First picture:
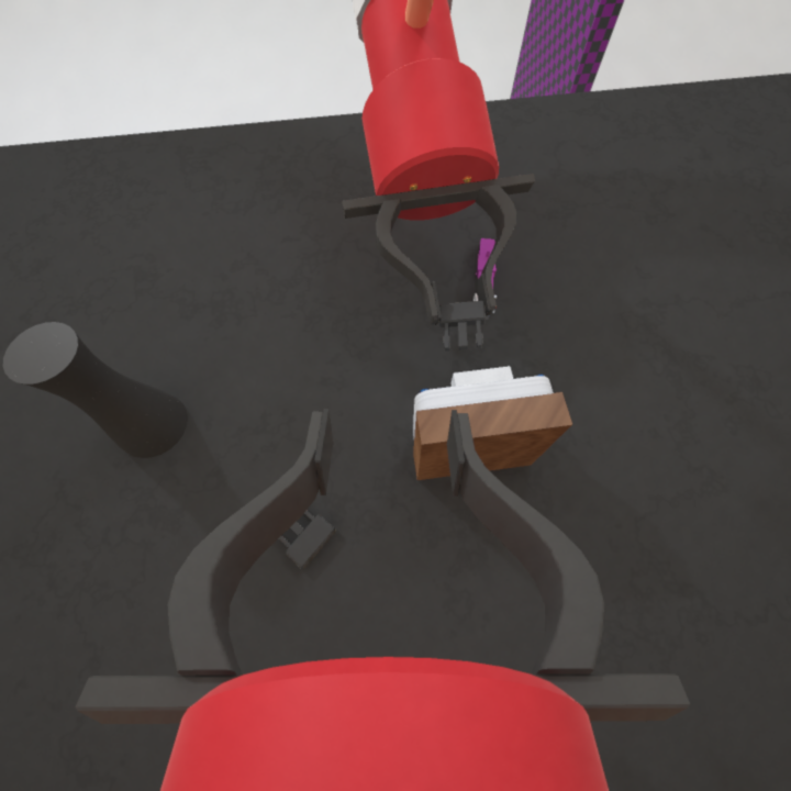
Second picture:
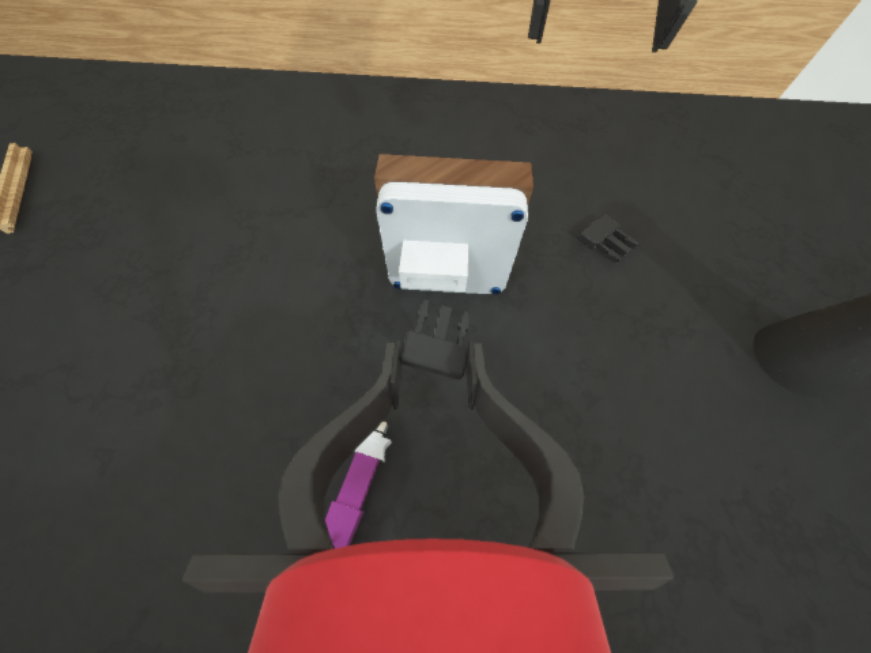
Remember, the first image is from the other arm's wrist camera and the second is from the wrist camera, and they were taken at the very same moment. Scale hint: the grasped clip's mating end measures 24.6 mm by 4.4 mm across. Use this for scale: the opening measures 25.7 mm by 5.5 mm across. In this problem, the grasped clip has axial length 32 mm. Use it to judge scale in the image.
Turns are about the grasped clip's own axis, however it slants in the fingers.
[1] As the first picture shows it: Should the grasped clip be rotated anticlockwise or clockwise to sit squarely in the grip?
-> Clockwise
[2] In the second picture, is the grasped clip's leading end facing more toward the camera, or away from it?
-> Away
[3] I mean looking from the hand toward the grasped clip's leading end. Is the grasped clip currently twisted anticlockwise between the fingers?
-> No
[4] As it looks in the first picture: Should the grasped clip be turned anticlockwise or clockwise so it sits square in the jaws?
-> Clockwise
